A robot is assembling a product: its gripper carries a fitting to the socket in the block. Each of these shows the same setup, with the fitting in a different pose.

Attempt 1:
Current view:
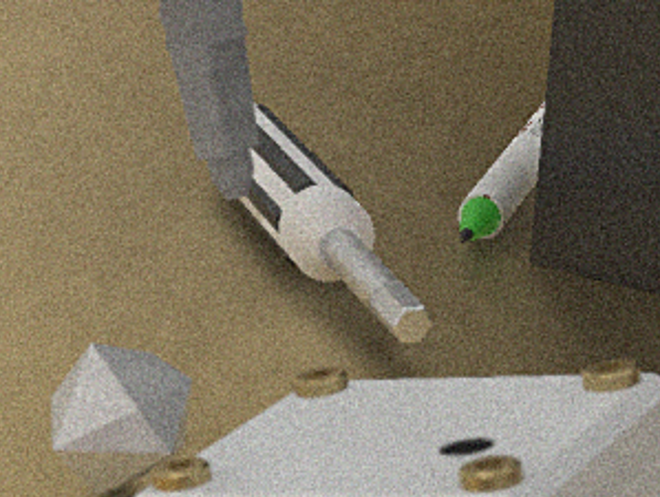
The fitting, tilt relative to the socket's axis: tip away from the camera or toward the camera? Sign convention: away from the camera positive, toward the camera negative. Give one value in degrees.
-2
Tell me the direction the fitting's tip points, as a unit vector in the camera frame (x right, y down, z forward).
[0.19, 0.93, 0.32]
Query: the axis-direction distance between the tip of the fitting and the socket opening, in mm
25.8

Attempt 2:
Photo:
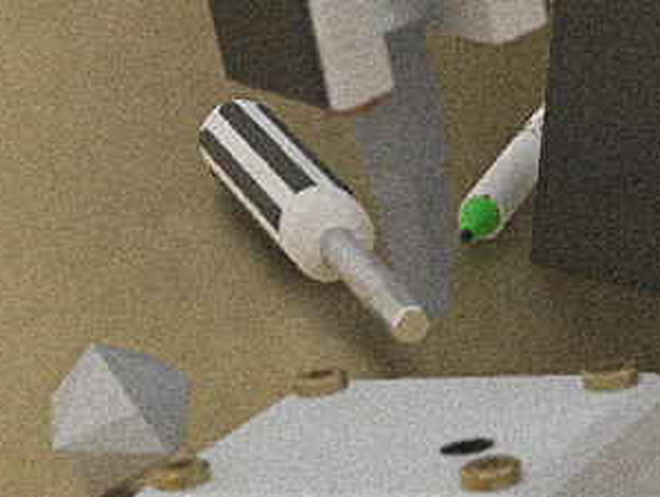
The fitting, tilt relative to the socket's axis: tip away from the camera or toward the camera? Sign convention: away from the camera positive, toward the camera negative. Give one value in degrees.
9
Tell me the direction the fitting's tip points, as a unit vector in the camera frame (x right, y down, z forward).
[0.22, 0.84, 0.49]
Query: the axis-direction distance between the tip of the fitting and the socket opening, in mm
13.3

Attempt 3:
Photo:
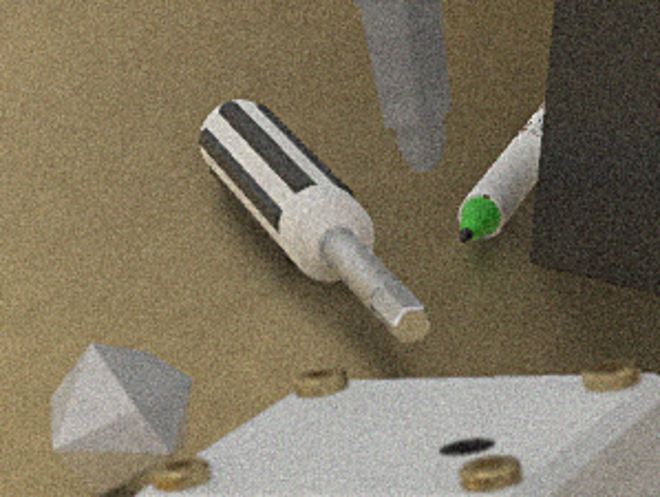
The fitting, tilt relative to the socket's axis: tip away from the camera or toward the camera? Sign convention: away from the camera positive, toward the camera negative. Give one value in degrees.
0
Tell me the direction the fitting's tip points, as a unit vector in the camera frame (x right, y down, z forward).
[0.17, 0.92, 0.35]
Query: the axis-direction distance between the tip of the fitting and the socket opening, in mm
29.8

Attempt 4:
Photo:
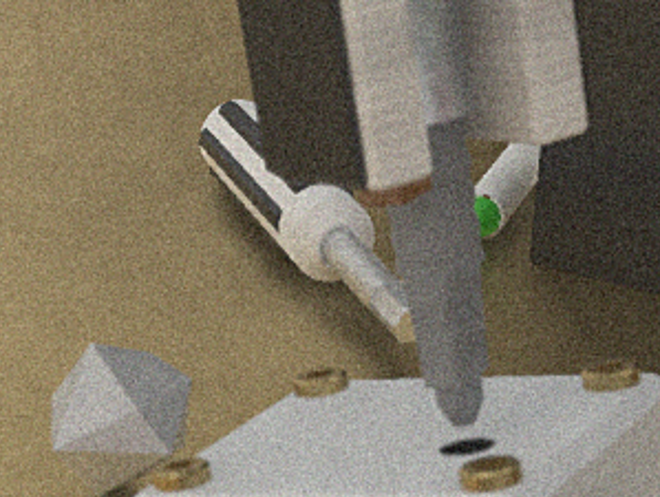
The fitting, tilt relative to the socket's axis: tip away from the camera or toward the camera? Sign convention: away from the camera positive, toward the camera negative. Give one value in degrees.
0
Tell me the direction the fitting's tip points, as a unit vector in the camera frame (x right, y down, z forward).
[0.17, 0.92, 0.35]
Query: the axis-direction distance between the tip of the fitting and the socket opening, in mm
2.6

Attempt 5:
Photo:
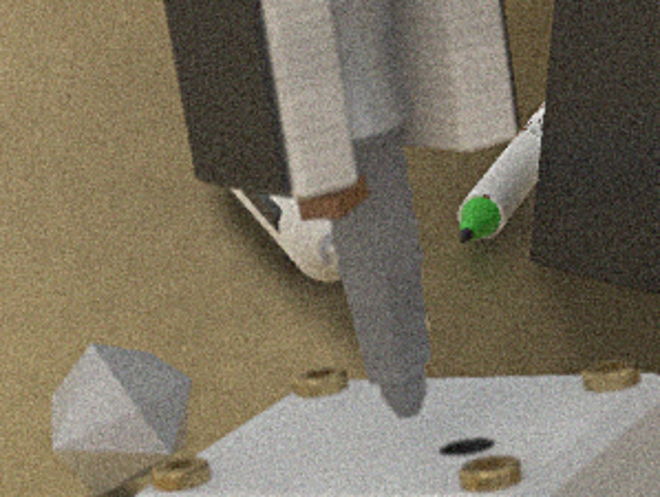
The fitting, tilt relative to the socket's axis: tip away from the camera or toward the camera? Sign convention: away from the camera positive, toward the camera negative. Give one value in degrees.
7
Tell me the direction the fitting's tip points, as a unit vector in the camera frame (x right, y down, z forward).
[0.20, 0.87, 0.46]
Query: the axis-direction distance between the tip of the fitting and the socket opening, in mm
3.1

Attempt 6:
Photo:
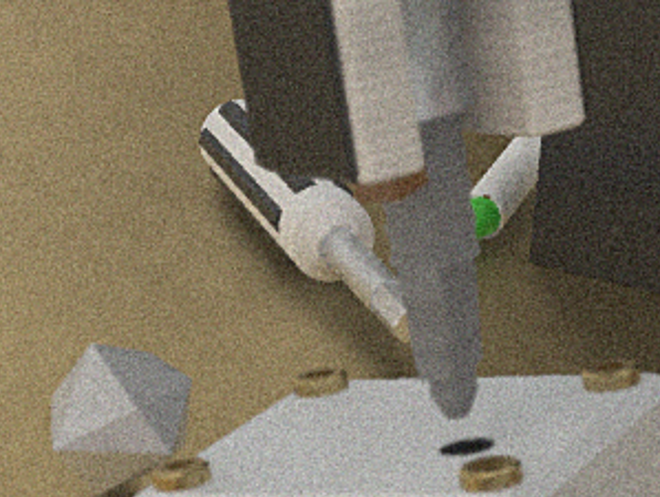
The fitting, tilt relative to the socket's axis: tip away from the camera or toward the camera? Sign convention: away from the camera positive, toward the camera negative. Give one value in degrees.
3
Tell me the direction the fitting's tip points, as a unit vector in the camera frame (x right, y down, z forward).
[0.16, 0.90, 0.40]
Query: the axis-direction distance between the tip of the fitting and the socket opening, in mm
4.0

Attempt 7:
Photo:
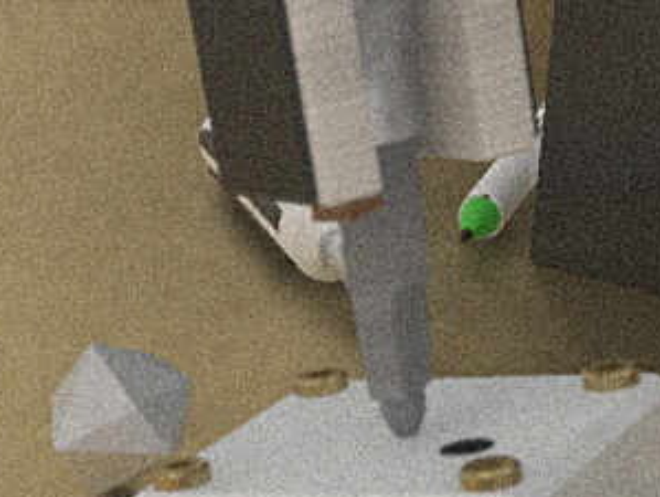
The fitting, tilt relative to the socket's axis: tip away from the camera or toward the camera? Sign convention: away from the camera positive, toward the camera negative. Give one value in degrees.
1
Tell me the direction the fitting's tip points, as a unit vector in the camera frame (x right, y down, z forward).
[0.13, 0.92, 0.37]
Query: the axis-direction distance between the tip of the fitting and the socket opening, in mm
0.8

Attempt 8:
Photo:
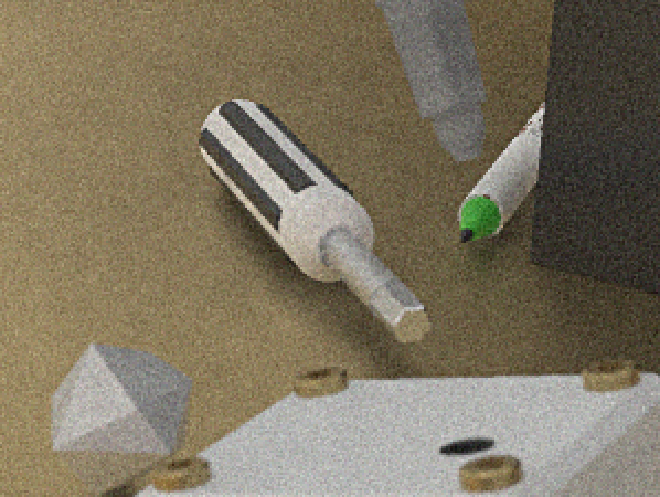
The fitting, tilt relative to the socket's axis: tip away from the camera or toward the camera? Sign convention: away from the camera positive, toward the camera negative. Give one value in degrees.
-13
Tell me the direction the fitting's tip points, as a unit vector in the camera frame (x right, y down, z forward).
[0.30, 0.95, 0.12]
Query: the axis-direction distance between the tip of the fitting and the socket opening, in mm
30.0
